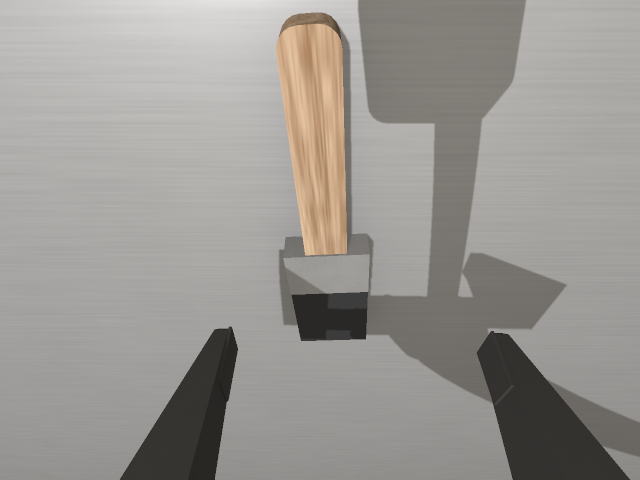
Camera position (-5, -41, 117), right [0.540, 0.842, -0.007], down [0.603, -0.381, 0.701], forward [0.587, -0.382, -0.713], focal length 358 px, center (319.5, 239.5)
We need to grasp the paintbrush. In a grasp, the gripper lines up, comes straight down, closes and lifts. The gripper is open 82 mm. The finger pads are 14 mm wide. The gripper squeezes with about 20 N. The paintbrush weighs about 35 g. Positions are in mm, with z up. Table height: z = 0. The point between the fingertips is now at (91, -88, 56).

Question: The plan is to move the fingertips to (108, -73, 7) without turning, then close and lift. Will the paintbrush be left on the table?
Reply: Yes.

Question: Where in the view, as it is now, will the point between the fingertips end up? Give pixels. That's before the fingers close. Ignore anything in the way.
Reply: (399, 247)

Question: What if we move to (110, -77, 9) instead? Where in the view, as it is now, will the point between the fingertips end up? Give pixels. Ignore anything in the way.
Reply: (393, 257)

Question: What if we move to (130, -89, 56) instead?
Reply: (405, 383)

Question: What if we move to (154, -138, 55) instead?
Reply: (329, 424)

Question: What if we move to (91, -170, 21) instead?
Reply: (205, 321)

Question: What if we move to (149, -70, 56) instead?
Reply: (466, 390)

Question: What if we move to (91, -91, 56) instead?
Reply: (352, 342)
